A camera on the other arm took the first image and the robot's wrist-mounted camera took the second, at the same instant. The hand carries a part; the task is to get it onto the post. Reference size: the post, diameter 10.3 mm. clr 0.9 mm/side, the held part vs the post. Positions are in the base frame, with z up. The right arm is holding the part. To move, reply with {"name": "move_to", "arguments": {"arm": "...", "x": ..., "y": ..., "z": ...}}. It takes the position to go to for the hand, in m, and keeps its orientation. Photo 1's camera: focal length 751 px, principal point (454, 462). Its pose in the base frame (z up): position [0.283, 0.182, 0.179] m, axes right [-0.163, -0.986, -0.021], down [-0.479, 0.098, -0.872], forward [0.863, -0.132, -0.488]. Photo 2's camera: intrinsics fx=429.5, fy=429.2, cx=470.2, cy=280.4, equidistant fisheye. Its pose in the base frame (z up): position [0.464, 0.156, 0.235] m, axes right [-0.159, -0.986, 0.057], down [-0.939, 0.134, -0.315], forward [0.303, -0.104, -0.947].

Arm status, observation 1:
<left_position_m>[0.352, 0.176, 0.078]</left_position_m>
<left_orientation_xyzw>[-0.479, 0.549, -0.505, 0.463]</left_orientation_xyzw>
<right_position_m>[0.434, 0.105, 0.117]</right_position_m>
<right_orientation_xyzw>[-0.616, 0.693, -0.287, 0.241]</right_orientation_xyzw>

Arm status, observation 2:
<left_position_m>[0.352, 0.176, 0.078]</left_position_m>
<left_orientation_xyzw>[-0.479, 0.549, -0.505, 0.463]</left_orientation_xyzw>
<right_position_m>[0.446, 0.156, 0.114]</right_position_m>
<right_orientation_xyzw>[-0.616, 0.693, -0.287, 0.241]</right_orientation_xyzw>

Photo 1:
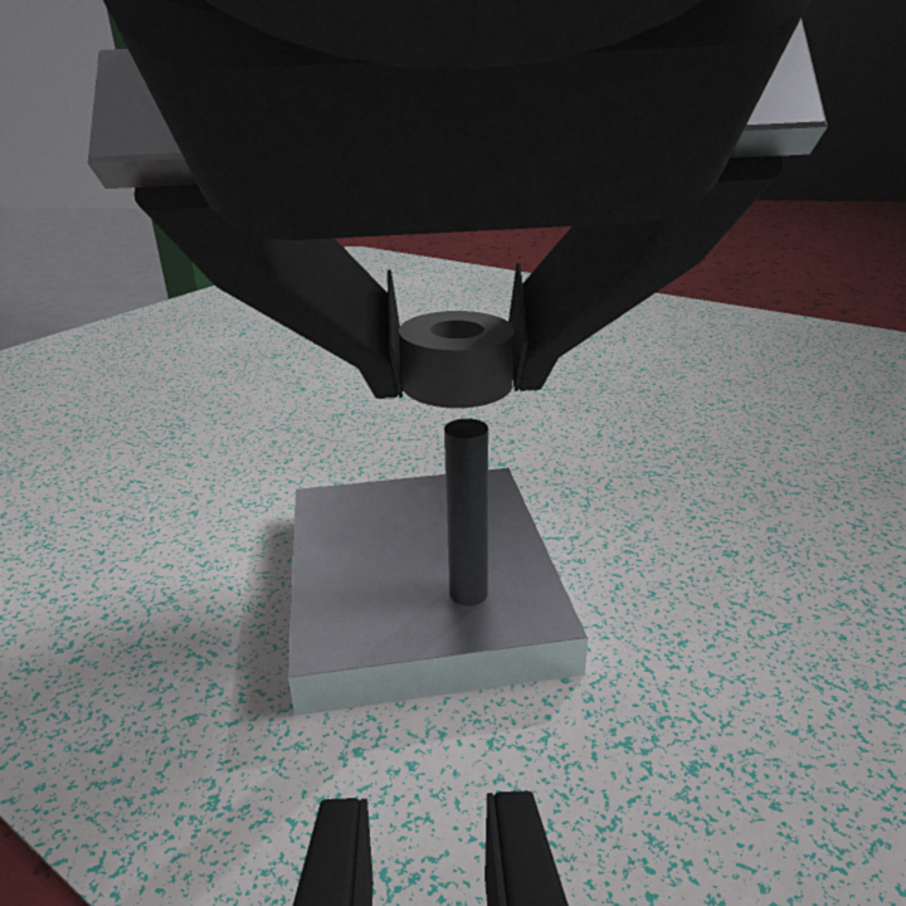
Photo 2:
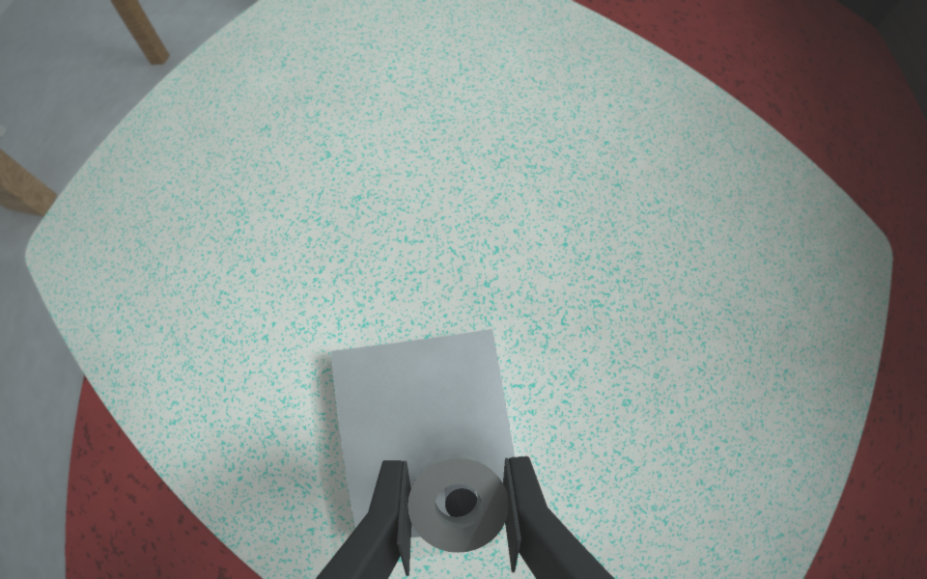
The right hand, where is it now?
[0.446, 0.156, 0.114]
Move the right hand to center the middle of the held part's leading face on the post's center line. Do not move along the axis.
{"name": "move_to", "arguments": {"arm": "right", "x": 0.442, "y": 0.155, "z": 0.114}}
